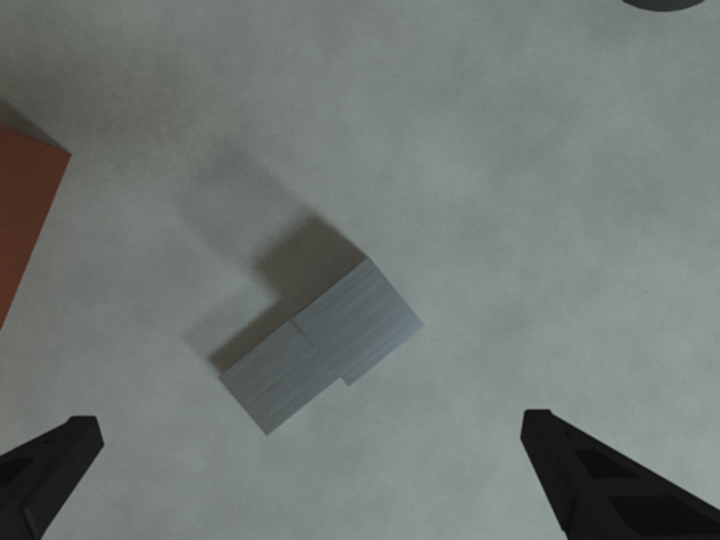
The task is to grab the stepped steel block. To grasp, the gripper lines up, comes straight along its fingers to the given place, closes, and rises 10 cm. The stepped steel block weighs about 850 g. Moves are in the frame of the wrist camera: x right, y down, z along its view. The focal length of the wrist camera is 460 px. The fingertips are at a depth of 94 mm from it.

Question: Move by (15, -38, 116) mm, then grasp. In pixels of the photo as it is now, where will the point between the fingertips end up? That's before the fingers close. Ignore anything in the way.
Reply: (372, 256)

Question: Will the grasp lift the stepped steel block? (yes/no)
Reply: no
